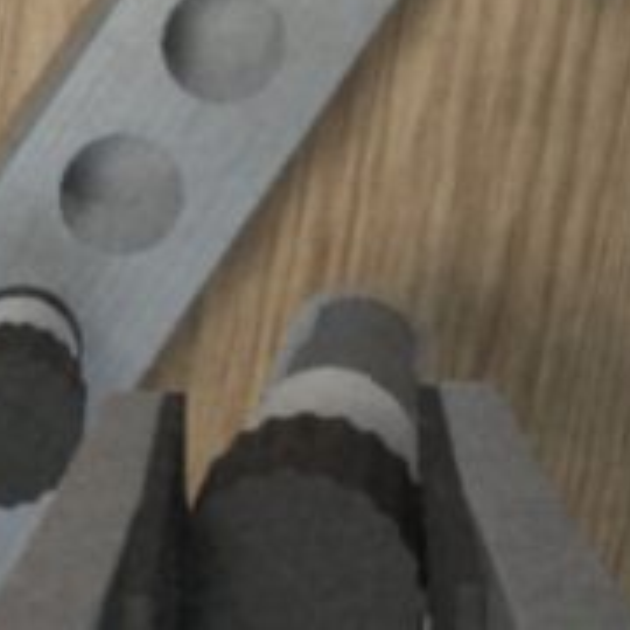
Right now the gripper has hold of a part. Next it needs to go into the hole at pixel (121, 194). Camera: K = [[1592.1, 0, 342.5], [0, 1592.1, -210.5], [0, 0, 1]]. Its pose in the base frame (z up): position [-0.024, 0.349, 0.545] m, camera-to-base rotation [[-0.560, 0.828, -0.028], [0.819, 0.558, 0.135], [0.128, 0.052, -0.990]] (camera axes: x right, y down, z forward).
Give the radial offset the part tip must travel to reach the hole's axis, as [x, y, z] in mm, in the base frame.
[17.0, -24.2, 0.0]
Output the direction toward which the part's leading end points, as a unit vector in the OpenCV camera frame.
[0.12, -0.04, 0.99]
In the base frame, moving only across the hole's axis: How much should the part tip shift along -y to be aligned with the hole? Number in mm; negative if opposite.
24.2
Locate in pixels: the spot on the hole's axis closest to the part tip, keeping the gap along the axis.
(116, 370)
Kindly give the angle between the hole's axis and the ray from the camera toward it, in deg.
17
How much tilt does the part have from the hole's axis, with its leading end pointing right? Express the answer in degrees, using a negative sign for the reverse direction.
14
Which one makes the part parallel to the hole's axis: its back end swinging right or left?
right
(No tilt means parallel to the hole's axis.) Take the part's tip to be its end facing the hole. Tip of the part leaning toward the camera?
No
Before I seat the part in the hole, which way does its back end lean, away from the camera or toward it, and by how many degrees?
Toward the camera, by 3 degrees.
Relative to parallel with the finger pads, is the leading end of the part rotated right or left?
right
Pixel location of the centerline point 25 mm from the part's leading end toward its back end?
(335, 446)
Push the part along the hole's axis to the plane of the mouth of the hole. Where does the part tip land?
(302, 185)
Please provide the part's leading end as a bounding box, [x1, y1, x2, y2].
[293, 287, 428, 421]
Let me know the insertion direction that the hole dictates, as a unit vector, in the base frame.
[0.00, 0.00, -1.00]
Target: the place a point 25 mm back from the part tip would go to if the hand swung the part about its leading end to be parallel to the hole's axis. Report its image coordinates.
(392, 449)
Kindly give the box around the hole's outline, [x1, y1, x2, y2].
[58, 133, 184, 255]
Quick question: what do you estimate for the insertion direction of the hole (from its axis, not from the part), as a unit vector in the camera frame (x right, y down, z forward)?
[-0.13, -0.05, 0.99]
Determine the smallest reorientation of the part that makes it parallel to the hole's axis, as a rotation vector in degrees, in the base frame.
[-12, -7, 0]
